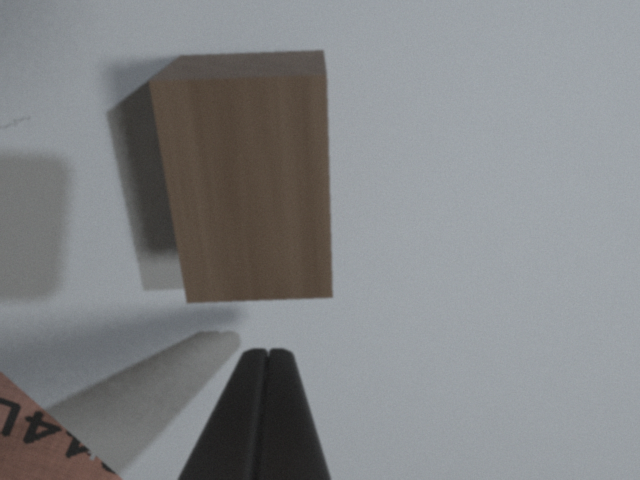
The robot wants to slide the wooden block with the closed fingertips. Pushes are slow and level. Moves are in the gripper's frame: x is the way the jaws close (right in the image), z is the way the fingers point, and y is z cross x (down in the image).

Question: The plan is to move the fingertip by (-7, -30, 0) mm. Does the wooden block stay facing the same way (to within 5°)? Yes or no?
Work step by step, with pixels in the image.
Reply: The push goes from (268, 355) to (234, 255).
In the image, it goes mostly up.
The center of mass is at (255, 175). Projected to the push's height, it's at (251, 192).
The push's line passes left of the center of mass.
Pushing up, left of the center of mass, turns it clockwise.
Answer: No

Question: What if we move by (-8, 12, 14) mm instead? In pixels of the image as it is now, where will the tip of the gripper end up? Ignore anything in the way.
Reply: (245, 357)

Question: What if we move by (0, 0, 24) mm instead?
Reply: (273, 303)
